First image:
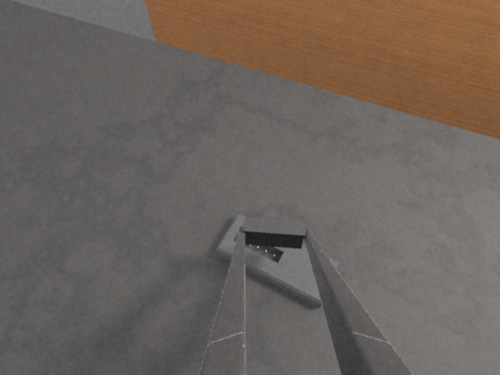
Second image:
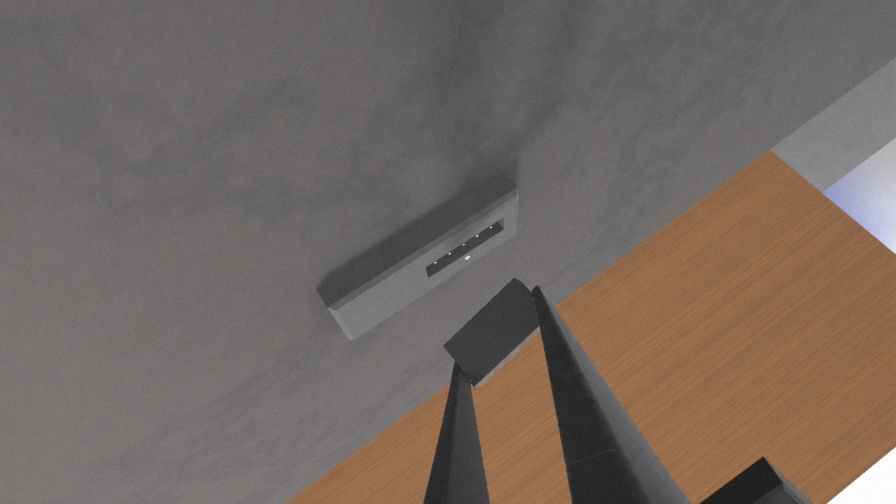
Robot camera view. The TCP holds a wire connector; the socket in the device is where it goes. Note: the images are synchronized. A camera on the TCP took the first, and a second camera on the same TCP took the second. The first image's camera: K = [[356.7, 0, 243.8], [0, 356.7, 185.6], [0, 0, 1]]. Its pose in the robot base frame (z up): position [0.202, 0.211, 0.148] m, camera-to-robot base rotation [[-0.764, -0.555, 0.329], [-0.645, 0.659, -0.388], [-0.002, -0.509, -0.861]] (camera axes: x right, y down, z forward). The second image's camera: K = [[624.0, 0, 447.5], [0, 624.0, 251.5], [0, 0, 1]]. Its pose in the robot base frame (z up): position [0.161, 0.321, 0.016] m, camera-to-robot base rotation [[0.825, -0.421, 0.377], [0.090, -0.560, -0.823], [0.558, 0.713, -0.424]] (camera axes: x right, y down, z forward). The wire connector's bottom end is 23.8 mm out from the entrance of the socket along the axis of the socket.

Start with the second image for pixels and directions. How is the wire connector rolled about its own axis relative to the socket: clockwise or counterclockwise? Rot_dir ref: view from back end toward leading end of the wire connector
Counterclockwise

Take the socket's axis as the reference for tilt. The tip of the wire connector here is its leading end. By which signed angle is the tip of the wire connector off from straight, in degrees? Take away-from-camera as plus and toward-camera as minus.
-5°

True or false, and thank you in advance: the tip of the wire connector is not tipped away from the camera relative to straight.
True

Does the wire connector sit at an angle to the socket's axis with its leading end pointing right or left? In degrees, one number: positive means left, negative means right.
4

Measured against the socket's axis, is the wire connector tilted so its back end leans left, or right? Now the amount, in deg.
4° right

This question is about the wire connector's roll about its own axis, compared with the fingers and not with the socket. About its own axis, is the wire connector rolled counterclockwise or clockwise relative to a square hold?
Clockwise
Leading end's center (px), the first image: [273, 240]
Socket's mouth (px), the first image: [258, 246]
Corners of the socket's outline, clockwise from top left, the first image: [239, 229], [283, 251], [278, 263], [232, 240]
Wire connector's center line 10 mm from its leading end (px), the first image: [274, 232]
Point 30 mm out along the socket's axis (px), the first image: [259, 227]
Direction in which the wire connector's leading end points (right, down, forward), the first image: [0.04, 0.59, 0.80]
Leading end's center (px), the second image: [481, 312]
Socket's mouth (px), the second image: [465, 247]
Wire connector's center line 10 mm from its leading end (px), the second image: [501, 335]
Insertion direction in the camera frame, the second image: [-0.56, -0.71, 0.42]
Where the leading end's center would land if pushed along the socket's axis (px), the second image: [442, 261]
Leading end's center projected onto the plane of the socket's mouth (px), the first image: [271, 254]

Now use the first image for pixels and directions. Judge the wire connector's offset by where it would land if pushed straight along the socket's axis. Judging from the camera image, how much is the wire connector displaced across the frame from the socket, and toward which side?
9.1 mm toward the right

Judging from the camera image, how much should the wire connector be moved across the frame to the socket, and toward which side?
9.1 mm toward the left

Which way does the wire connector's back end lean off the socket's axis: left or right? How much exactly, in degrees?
3° left

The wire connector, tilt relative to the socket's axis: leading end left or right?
Right
